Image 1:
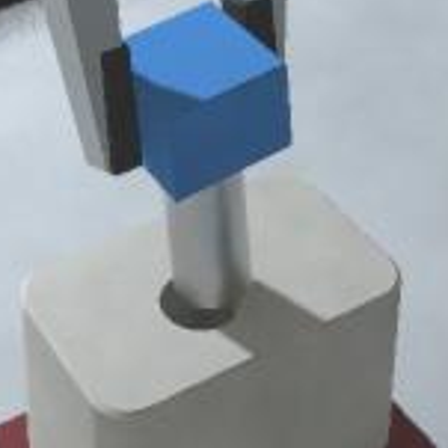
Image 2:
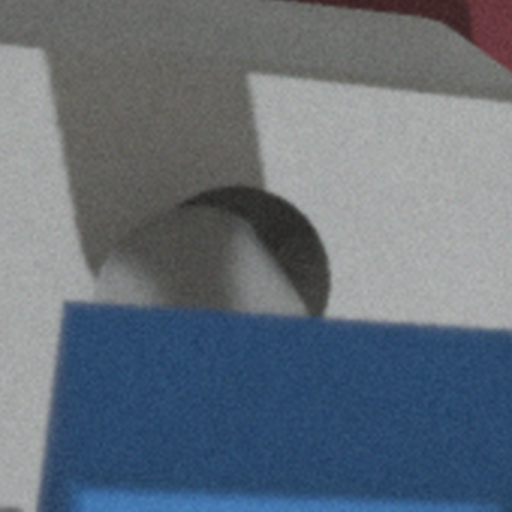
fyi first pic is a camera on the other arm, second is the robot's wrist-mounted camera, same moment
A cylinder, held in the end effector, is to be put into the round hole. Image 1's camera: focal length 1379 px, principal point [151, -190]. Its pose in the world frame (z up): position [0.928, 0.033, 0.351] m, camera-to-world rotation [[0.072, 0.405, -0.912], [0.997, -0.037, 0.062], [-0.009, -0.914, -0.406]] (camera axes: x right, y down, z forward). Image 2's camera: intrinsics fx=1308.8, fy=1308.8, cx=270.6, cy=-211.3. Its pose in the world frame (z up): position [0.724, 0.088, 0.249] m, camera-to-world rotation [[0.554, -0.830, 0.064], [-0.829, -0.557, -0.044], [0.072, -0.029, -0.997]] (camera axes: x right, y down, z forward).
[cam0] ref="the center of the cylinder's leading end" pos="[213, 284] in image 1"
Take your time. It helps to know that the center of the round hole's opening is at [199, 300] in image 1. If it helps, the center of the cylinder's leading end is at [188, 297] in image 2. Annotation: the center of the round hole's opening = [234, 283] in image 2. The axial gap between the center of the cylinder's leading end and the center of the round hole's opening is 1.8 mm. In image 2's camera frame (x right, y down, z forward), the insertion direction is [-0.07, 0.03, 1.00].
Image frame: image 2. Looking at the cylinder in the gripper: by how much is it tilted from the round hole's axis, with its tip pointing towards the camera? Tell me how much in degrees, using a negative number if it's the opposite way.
+1
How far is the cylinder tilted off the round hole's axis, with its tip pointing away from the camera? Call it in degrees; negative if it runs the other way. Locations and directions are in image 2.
-1
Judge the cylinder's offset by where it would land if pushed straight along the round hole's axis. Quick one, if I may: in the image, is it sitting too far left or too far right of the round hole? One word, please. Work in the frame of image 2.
left
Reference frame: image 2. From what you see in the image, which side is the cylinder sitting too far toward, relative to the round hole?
The left
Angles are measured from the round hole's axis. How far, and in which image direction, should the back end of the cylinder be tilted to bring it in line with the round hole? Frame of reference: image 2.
6° to the left
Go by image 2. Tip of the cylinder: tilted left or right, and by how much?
Left by 6°
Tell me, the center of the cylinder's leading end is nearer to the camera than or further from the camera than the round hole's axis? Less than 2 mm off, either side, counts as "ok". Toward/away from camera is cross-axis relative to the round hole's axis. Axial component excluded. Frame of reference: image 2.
ok
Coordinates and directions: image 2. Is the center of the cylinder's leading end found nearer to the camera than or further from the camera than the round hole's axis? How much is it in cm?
further, 0.02 cm
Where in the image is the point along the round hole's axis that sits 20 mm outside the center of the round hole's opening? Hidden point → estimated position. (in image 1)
[200, 229]
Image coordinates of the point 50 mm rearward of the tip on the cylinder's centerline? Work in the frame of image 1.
[195, 110]
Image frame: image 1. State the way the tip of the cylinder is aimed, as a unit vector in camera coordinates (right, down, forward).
[0.09, 0.88, 0.46]
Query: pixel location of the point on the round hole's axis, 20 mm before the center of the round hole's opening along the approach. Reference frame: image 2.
[246, 370]
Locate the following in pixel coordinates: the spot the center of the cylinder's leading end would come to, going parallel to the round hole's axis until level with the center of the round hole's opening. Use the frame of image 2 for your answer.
[188, 290]
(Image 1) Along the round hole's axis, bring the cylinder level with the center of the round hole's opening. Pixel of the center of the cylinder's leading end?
[213, 290]
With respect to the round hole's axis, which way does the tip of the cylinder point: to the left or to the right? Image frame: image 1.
right
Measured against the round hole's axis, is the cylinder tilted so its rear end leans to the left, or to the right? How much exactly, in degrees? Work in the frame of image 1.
left, 5 degrees
